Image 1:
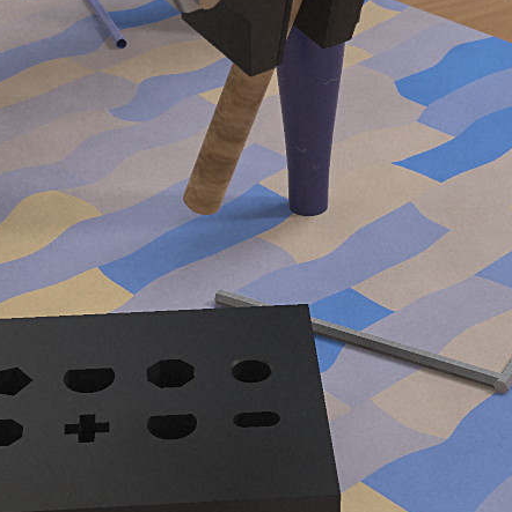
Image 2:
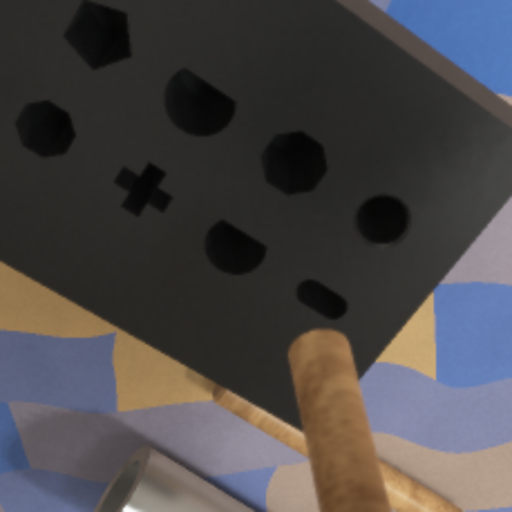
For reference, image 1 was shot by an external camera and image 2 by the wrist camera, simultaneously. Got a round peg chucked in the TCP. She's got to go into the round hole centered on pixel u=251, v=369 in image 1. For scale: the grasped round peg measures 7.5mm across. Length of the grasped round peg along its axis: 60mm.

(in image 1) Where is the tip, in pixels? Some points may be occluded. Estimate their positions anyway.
(200, 204)
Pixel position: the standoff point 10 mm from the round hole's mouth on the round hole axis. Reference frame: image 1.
(250, 330)
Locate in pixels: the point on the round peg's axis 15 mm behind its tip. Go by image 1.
(223, 144)
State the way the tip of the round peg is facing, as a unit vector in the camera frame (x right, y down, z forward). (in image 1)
[-0.31, 0.72, 0.62]
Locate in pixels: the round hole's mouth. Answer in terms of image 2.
(382, 221)
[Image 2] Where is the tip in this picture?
(318, 346)
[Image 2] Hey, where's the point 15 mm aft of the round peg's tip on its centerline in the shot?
(340, 444)
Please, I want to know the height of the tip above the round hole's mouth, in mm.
43.4
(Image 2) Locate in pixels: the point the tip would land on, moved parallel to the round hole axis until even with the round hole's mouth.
(317, 213)
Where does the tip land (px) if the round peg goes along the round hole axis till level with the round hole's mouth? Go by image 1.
(207, 385)
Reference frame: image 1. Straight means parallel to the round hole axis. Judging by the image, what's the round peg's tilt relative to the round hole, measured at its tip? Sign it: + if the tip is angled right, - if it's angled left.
-18°
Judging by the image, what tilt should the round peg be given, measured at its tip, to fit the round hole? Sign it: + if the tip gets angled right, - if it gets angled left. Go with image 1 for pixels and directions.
18°
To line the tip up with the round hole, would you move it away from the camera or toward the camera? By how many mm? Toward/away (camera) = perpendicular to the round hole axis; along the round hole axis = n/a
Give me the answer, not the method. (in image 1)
5.0 mm away
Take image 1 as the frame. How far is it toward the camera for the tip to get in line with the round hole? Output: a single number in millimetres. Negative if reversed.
-5.0
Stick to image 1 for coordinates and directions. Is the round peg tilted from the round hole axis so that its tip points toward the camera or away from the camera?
away
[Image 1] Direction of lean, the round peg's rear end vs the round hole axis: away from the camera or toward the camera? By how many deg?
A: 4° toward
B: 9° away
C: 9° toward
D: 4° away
C
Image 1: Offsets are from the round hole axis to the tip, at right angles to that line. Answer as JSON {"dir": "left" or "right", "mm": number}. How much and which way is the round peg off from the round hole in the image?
{"dir": "left", "mm": 9.2}
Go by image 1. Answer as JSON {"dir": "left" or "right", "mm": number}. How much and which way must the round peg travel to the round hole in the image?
{"dir": "right", "mm": 9.2}
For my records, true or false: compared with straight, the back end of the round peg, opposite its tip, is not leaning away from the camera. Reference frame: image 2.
False
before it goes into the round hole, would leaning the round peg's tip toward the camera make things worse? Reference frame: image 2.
yes
